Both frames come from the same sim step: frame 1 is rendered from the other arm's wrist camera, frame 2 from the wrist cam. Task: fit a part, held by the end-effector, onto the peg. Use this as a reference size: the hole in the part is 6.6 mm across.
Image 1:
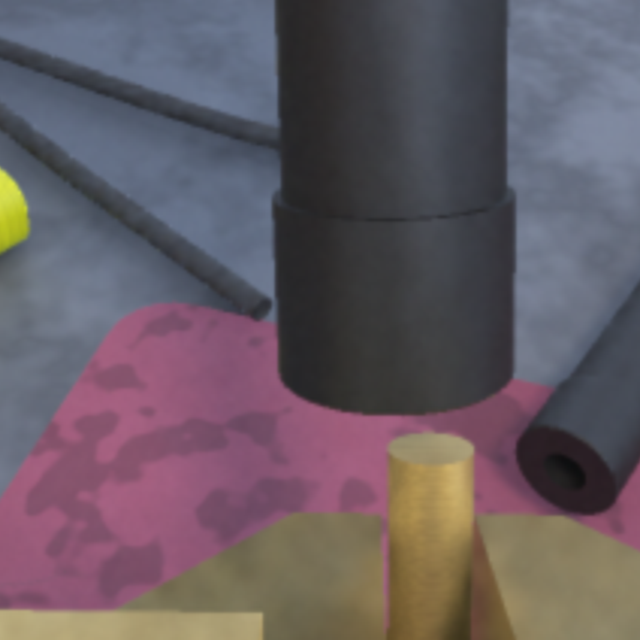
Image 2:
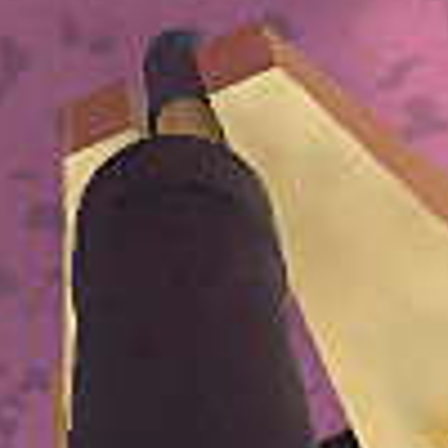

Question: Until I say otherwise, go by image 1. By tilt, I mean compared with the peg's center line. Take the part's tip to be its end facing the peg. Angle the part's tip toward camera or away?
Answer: toward
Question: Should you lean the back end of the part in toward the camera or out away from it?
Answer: away
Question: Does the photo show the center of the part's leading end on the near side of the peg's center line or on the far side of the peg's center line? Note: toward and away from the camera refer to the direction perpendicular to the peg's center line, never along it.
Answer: Near side
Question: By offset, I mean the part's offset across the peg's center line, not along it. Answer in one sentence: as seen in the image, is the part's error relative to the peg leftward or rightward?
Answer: Its error is leftward.
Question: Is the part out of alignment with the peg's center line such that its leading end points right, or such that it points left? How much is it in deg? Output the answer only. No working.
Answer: Right, 1°
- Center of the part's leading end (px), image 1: (395,372)
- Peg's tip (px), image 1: (430,448)
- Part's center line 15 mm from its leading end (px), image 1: (392,155)
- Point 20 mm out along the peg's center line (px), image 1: (433,165)
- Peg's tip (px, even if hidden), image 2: (195,184)
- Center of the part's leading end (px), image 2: (174,227)
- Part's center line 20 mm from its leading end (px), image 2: (182,327)
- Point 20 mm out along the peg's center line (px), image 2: (205,260)
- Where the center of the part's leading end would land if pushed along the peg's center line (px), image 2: (172,206)
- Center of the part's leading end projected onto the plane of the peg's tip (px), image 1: (395,453)
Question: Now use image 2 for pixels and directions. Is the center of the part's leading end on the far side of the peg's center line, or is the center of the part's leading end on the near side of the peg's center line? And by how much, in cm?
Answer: Far side, 0.17 cm
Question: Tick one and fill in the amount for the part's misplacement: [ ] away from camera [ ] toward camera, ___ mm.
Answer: Away from camera, 1.7 mm
